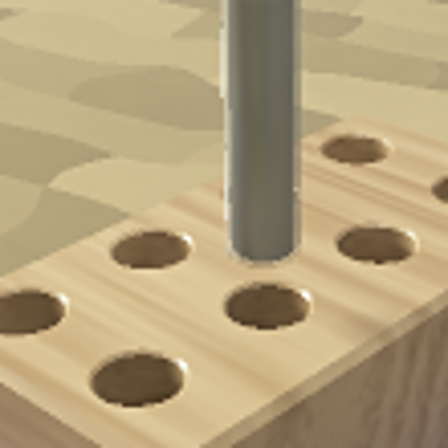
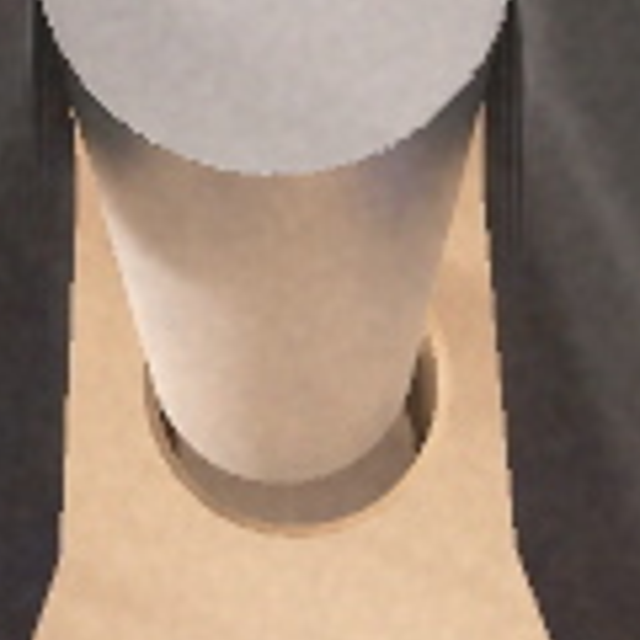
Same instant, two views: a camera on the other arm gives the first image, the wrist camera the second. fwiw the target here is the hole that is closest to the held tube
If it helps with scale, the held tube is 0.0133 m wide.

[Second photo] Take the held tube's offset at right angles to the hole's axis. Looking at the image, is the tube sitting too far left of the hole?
Yes
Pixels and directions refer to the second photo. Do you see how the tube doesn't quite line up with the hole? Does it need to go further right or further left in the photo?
It needs to go further right.
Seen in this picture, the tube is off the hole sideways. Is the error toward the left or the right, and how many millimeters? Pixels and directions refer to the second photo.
Toward the left, 1 mm
